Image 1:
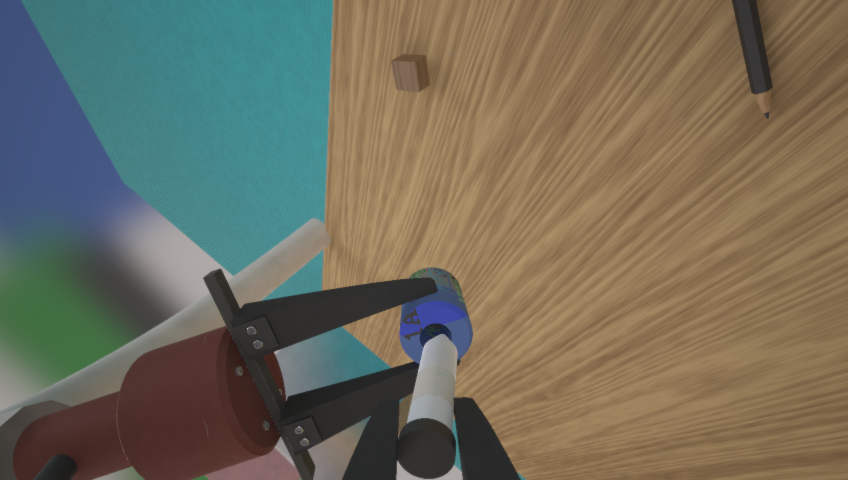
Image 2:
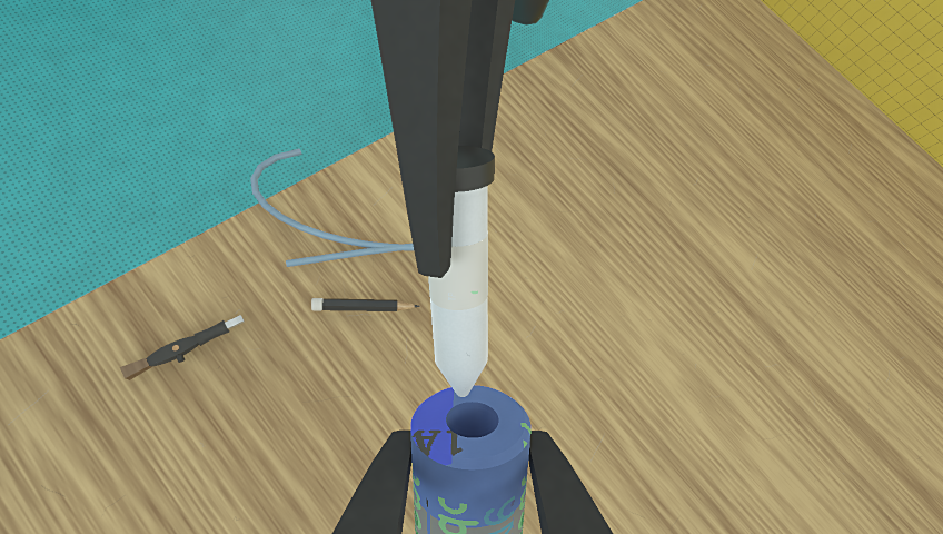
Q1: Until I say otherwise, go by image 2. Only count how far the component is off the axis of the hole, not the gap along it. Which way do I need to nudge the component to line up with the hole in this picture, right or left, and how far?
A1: Right, 3 mm
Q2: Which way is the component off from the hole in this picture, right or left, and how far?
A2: Left, 3 mm
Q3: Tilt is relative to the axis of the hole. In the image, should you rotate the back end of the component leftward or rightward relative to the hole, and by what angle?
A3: Rightward, 2°
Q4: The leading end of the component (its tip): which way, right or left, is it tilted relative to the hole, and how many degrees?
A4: Right, 2°
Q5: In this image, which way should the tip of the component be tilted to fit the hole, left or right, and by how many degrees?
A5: Left, 2 degrees
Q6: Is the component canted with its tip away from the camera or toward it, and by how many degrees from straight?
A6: Tip away from the camera, 8°
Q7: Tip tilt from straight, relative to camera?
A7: 8° away from the camera.
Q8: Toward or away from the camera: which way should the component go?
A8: Toward the camera
